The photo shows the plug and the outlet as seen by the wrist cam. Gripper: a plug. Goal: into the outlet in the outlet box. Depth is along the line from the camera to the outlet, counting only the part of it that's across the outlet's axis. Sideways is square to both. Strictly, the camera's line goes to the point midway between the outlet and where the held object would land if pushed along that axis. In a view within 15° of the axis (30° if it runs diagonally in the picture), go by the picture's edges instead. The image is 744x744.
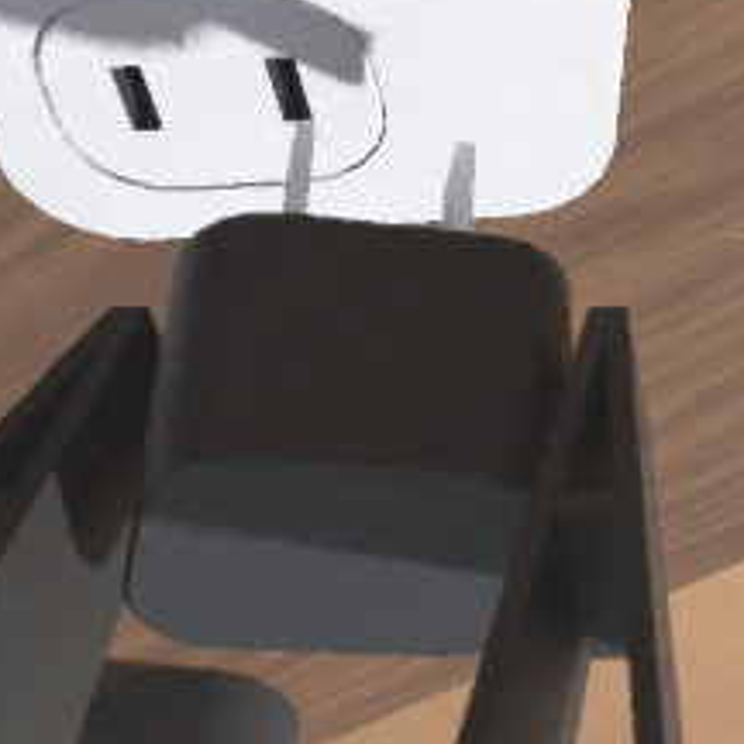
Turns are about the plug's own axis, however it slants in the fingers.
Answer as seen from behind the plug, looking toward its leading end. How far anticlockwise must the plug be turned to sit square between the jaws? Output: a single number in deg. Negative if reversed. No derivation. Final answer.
21.3
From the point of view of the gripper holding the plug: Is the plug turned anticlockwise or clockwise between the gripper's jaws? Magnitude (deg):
clockwise, 21.3°
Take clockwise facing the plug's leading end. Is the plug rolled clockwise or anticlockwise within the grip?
anticlockwise
